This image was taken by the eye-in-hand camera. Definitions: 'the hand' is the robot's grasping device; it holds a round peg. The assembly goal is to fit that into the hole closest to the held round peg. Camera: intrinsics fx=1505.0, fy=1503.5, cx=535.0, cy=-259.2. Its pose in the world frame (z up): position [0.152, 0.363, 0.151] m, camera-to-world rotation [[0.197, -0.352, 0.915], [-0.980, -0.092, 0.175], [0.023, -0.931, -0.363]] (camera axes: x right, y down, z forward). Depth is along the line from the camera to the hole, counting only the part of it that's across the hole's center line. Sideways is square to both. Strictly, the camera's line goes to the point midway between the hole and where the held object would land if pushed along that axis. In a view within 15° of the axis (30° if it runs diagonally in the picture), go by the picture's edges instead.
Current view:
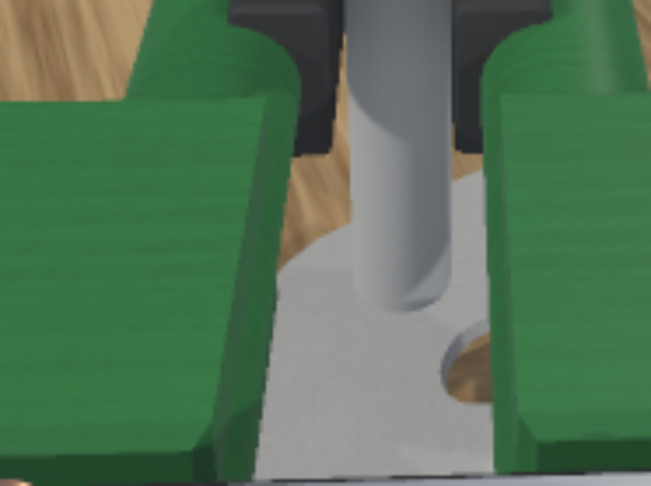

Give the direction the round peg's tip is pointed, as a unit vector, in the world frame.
[0.06, 0.02, -1.00]
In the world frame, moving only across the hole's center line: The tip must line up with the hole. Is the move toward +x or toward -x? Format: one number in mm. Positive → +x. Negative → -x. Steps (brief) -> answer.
Move to the right ≈ 4.9 mm, along [0.51, -0.80, 0.33]
Move away from the viewer ≈ -3.4 mm, along [0.85, 0.52, -0.05]
x: 4.9 × 0.51 + -3.4 × 0.85 = -0.4 mm
=> -0.4
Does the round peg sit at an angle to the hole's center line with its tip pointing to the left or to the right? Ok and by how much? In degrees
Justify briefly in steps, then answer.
Tip at [402, 281]
30 mm back along its center line: [398, 37]
If it were straight, that would be at [293, 50]
The difference has a component of 100.8 px to the right
At about 10.97 px/mm, that's 100.8 / 10.97 = 9.2 mm
Its back end leans asin(9.2 / 30) = 18° that way, so its tip points to the left
=> left, 18 degrees
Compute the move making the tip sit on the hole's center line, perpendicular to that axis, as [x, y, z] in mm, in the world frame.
[-0.4, -5.6, 1.8]
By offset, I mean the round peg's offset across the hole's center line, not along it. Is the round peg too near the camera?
No
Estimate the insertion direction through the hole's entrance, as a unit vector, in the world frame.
[0.13, -0.30, -0.94]
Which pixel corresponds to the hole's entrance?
[491, 358]
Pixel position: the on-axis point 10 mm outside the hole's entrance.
[460, 289]
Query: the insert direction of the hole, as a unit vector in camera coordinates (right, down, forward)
[0.30, 0.86, 0.41]
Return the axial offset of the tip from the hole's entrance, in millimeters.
11.5 mm
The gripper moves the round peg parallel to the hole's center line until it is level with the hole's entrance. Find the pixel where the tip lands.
[439, 360]
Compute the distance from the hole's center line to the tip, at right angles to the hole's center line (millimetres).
5.9 mm
